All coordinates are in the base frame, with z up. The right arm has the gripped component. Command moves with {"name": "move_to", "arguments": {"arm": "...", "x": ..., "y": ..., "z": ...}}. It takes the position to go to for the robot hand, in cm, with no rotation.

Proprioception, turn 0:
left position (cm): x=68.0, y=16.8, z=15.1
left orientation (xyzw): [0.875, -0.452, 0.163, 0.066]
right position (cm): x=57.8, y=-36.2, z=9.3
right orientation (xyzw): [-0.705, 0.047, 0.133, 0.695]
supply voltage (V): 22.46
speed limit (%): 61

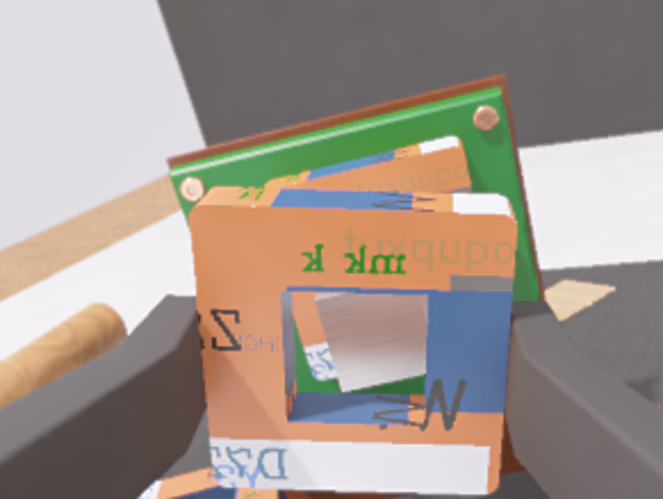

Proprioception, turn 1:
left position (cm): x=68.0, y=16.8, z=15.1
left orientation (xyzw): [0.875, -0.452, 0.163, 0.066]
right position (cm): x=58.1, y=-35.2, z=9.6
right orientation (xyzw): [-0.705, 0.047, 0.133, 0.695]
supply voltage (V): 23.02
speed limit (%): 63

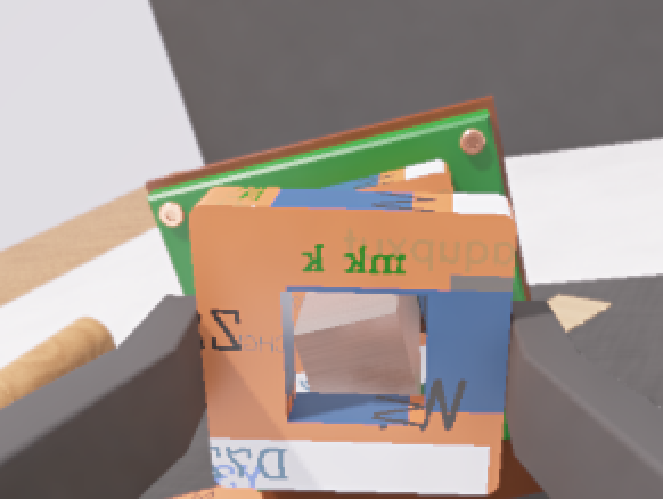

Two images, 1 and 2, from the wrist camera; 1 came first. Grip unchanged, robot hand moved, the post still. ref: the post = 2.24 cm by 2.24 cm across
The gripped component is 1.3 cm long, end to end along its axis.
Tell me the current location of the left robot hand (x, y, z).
x=68.0, y=16.8, z=15.1
